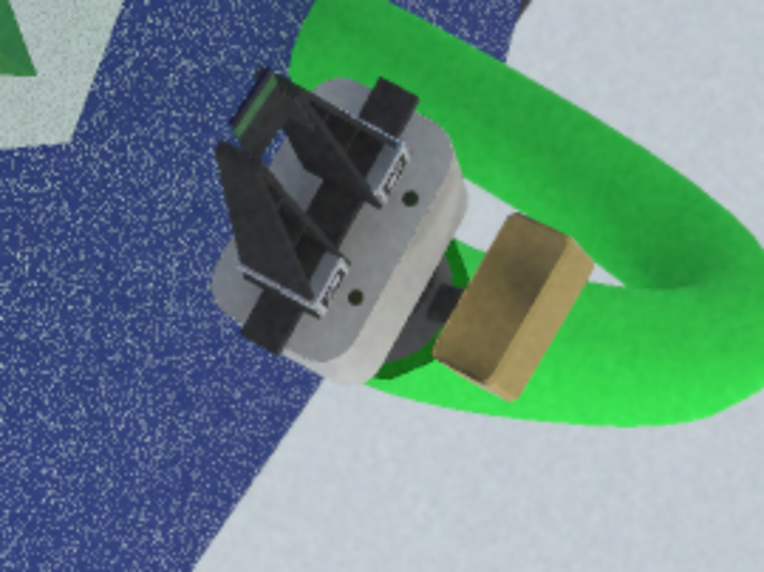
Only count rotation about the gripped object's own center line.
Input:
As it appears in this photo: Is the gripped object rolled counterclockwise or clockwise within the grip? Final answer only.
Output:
Clockwise

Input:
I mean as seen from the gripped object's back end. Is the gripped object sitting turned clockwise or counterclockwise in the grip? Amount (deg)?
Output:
6 degrees counterclockwise

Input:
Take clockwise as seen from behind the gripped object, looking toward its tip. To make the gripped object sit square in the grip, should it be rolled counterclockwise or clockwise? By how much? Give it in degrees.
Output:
6 degrees clockwise

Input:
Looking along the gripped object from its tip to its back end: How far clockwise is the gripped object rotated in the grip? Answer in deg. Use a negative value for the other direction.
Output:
6
